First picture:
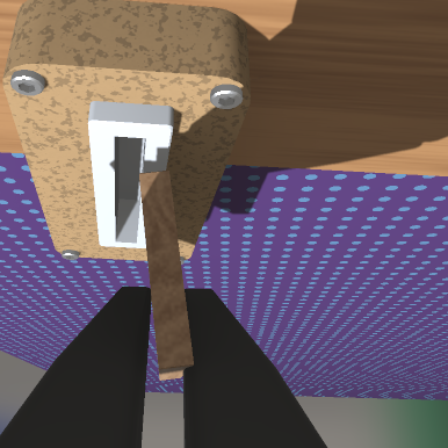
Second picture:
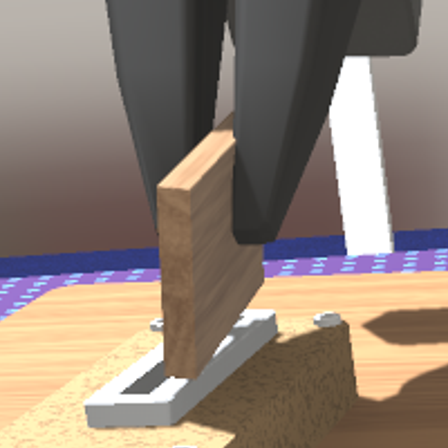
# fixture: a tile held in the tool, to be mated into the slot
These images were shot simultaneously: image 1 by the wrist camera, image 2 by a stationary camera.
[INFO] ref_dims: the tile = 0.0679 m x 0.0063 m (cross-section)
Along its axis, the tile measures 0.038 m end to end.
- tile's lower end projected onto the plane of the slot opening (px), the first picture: (156, 202)
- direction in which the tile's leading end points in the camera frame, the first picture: [-0.11, -0.89, 0.43]
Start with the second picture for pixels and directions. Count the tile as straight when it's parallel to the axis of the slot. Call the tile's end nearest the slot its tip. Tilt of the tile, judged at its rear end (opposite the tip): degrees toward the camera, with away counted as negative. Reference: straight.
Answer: 6°
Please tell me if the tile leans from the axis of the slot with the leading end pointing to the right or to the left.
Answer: left
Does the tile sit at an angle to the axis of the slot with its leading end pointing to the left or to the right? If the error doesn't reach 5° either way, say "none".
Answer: left
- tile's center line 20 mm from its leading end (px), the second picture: (214, 233)
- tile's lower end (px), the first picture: (155, 220)
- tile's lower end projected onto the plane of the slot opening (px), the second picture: (221, 351)
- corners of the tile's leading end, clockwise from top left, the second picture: (236, 280), (264, 283), (196, 380), (164, 377)
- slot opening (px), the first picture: (127, 200)
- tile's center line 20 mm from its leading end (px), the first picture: (164, 297)
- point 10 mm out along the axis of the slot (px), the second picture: (178, 305)
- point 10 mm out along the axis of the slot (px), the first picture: (125, 236)
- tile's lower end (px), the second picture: (217, 327)
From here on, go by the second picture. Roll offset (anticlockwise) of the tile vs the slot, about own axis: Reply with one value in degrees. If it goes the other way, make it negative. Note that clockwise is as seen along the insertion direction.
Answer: 4
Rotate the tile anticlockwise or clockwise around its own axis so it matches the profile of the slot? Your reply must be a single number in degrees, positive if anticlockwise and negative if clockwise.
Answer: -4
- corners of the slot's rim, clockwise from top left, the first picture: (114, 136), (146, 138), (136, 243), (115, 241)
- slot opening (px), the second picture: (186, 352)
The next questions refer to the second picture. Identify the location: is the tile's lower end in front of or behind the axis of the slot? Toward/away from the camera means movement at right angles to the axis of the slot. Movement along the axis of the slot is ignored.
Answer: in front
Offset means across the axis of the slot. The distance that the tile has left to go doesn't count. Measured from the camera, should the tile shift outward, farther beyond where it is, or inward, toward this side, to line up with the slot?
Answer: Outward
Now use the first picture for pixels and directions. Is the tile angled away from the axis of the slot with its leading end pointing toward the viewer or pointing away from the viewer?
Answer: toward
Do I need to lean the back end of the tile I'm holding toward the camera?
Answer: Yes.
